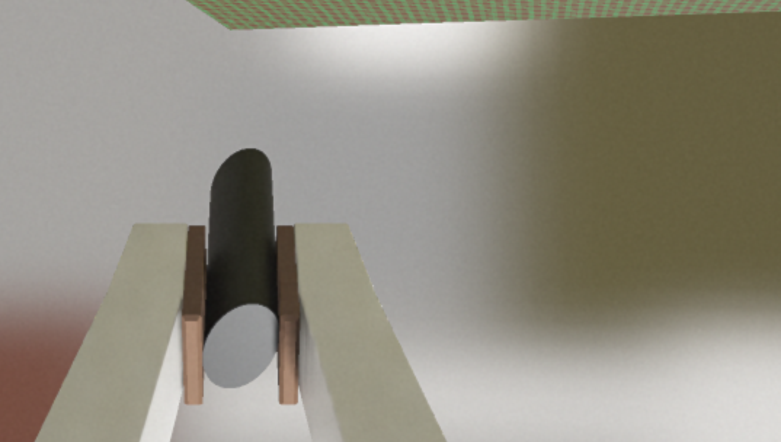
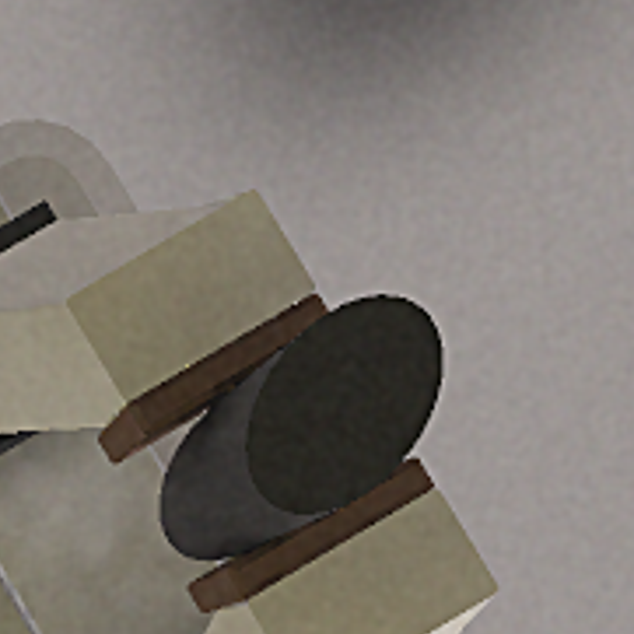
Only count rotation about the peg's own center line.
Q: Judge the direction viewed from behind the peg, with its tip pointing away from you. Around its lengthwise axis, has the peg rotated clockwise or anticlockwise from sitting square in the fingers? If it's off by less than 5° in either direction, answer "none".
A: clockwise

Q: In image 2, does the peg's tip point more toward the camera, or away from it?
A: toward

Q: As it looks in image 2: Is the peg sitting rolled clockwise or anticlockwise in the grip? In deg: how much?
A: anticlockwise, 22°
